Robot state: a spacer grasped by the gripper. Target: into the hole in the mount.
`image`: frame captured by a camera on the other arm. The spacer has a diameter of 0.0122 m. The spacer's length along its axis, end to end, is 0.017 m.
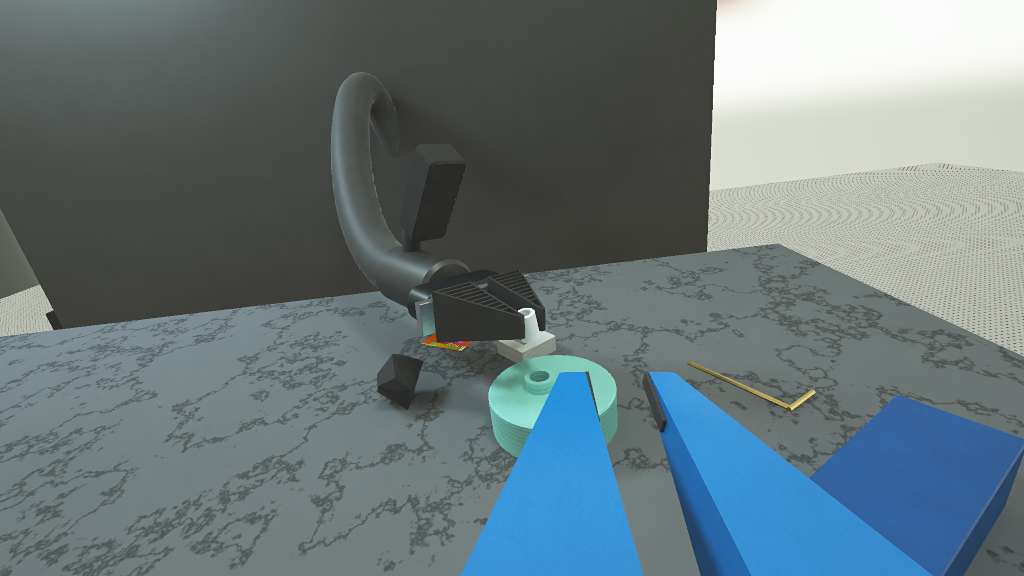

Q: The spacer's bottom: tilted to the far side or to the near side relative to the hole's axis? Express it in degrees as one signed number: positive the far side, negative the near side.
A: 5

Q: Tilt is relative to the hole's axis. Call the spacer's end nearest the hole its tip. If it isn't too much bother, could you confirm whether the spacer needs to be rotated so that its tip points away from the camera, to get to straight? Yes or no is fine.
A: No

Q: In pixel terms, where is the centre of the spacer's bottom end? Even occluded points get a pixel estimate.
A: (530, 337)

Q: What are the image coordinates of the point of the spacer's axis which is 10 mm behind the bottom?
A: (527, 323)

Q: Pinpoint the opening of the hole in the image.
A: (539, 376)

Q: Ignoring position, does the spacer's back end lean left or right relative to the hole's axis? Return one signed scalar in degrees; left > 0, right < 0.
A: 6

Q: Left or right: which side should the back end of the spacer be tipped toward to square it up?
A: Right

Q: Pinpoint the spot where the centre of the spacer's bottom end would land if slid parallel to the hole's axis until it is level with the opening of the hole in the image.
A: (534, 373)

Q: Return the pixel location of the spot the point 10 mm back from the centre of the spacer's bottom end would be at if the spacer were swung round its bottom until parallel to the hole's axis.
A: (528, 322)

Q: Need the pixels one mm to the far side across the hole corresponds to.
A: 0.9

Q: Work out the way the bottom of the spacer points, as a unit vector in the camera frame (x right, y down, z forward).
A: [0.22, 0.87, 0.44]

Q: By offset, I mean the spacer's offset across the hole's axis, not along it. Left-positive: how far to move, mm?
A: -3 mm

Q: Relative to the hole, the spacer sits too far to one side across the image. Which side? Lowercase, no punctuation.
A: left

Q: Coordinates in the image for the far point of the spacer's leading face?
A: (529, 332)

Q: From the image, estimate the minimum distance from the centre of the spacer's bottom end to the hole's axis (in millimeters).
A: 5
